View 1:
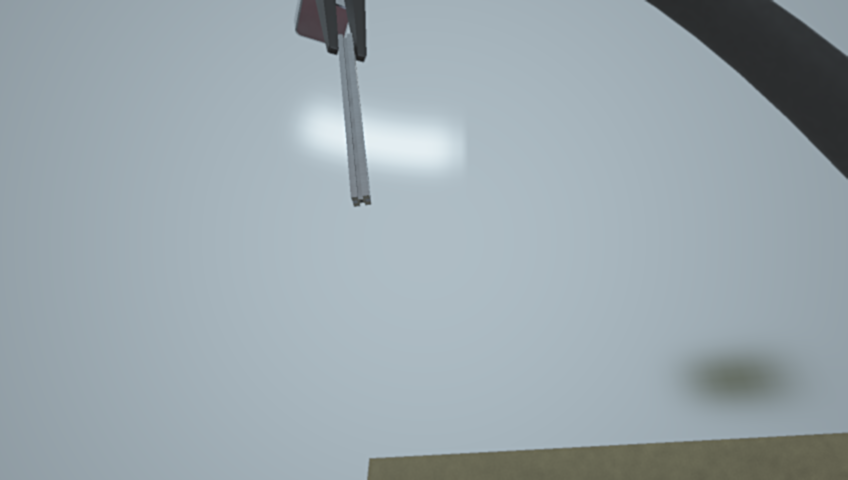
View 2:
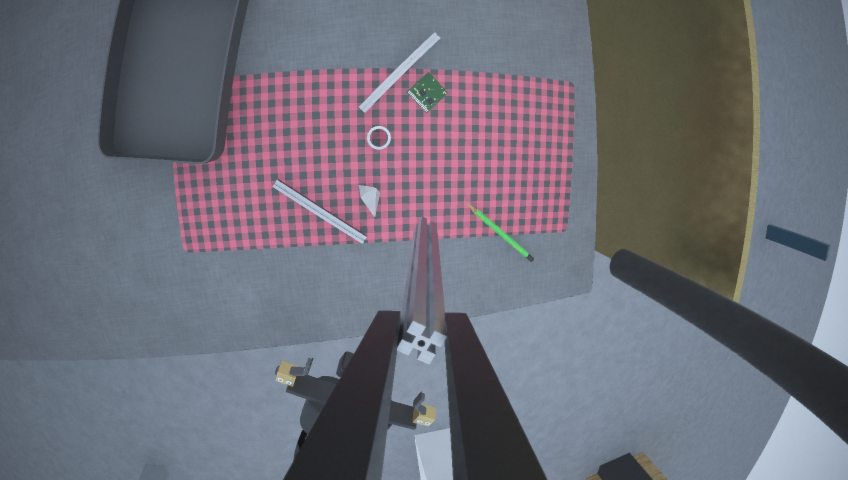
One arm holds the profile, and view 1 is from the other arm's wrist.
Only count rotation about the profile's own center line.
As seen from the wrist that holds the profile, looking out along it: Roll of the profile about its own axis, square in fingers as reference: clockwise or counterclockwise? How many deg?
Clockwise, 26°

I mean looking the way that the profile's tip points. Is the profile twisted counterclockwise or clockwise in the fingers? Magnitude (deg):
Clockwise, 26°
